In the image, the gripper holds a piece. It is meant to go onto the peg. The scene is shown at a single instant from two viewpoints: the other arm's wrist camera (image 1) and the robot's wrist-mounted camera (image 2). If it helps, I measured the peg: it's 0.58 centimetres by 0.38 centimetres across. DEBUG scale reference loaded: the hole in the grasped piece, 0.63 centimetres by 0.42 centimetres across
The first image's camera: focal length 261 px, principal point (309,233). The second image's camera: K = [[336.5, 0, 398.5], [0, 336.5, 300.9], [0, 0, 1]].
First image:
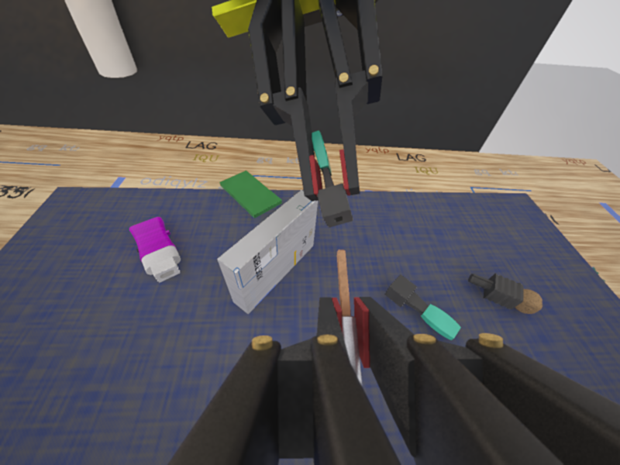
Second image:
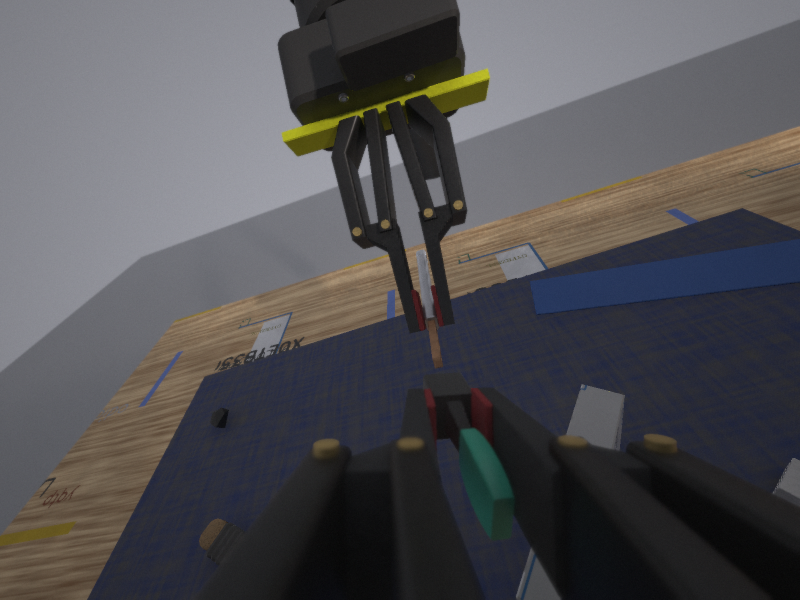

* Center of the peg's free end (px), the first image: (340,251)
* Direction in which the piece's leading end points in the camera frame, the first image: [0.19, 0.91, -0.36]

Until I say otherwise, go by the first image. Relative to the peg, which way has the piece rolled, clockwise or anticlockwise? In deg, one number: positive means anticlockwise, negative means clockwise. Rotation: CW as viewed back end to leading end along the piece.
-15

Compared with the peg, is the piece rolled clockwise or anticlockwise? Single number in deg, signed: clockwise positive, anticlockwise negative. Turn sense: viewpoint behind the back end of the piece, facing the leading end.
15
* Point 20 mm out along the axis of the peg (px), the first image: (338,219)

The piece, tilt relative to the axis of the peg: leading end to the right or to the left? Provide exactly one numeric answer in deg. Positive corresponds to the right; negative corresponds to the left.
9
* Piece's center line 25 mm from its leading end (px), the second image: (461,433)
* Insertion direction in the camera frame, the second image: [0.01, -0.47, 0.88]
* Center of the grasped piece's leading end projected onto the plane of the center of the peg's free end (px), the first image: (341,250)

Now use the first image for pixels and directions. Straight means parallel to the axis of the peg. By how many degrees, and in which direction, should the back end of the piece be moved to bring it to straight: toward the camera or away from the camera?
12°, away from the camera
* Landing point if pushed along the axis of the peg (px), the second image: (437,362)
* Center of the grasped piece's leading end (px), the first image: (338,219)
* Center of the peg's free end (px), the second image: (438,364)
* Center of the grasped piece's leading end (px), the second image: (441,393)
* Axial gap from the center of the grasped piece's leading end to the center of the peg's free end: 19.1 mm

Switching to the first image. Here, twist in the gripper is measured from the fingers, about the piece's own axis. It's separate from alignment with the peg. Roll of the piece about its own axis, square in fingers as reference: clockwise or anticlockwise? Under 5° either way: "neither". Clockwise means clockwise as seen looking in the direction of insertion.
neither

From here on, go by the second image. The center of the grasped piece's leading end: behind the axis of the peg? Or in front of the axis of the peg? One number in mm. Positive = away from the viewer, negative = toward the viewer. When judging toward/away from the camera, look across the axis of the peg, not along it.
-1.2

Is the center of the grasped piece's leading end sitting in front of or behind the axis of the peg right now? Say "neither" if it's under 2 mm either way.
neither
